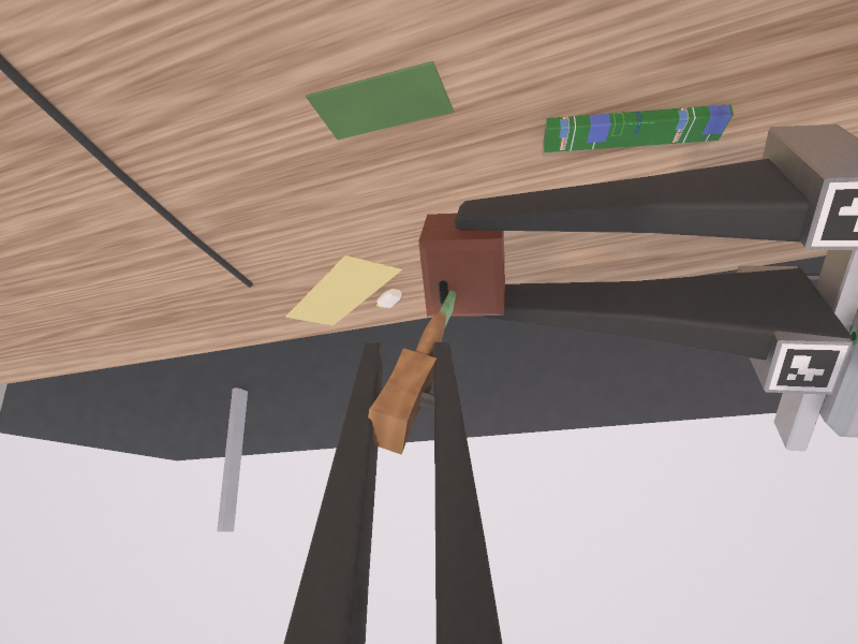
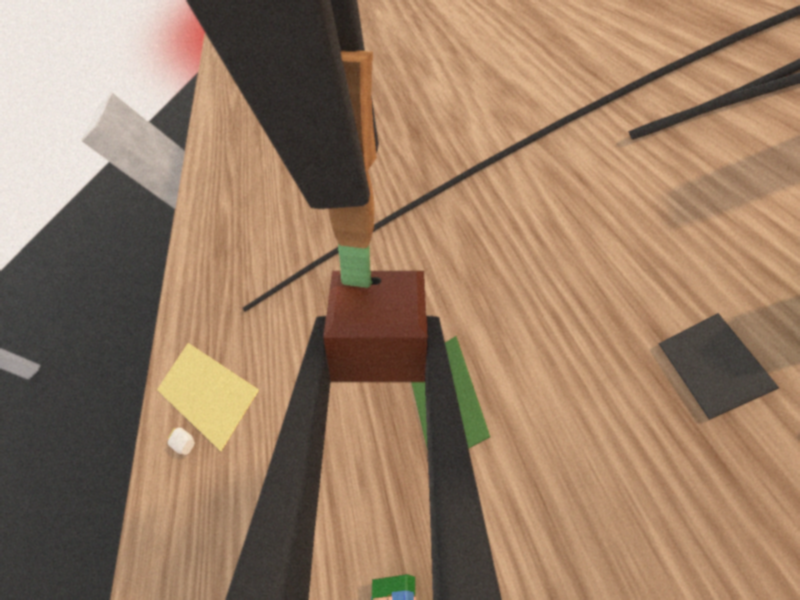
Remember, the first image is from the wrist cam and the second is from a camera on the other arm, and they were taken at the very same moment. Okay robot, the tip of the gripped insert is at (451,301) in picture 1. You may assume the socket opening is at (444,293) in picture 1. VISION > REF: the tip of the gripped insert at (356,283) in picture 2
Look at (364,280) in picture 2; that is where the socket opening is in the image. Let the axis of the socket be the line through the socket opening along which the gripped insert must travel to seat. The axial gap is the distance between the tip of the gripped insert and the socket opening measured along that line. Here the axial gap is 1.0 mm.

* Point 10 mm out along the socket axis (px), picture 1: (440,312)
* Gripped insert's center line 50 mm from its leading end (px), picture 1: (390,422)
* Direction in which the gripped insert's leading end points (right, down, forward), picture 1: [0.29, -0.55, 0.78]
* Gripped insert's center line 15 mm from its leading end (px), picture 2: (352,230)
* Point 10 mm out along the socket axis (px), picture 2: (362,251)
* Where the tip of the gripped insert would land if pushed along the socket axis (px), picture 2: (356,286)
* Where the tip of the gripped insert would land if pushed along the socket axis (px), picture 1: (451,299)
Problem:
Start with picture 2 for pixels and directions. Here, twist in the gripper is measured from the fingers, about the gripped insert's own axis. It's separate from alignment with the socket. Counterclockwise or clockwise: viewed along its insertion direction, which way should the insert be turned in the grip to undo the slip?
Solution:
It should be turned counterclockwise in the grip.
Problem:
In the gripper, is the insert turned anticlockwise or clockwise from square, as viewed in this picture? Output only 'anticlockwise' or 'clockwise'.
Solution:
clockwise
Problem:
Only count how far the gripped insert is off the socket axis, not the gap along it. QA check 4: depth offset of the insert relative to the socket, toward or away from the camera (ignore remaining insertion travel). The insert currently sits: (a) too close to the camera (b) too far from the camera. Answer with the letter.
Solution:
a
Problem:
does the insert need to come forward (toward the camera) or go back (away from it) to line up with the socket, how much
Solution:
back, 2 mm
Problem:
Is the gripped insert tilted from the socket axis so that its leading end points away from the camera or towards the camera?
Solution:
Towards
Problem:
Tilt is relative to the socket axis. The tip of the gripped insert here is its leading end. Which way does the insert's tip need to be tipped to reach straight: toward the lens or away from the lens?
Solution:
Away from the lens, by 10°.
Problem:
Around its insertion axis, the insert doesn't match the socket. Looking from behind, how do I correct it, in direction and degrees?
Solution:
Counter-clockwise by 14°
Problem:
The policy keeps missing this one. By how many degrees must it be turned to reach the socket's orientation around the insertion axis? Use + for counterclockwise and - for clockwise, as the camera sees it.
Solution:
14°
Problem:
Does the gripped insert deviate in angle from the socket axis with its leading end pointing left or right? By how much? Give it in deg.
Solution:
Left, 1°
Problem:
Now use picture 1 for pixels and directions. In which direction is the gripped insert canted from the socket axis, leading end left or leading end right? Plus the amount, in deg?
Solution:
Right, 9°
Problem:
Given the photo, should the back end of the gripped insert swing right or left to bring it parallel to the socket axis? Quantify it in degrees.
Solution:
Right, 9°
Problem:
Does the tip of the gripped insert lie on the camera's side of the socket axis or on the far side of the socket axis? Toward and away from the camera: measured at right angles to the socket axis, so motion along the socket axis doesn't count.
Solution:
Far side
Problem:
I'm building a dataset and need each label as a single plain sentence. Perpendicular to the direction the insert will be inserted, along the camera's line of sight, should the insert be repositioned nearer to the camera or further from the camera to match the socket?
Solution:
It should be repositioned nearer to the camera.
